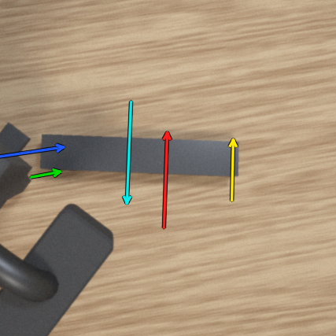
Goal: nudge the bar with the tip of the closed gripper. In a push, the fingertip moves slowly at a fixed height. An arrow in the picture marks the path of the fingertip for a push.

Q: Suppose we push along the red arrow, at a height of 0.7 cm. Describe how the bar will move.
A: It slides, and turns counterclockwise by about 30° (seen from above).
